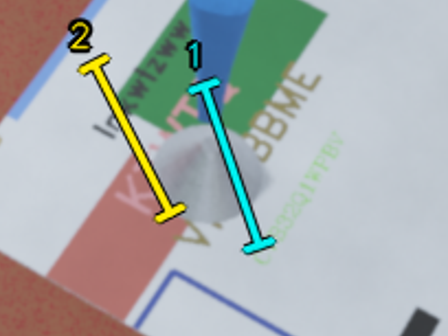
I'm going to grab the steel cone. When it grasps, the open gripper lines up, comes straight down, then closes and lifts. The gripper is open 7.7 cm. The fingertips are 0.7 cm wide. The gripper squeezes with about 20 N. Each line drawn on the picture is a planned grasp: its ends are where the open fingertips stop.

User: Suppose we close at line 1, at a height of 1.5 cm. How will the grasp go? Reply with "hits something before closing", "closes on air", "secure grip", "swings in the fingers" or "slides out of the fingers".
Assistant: slides out of the fingers
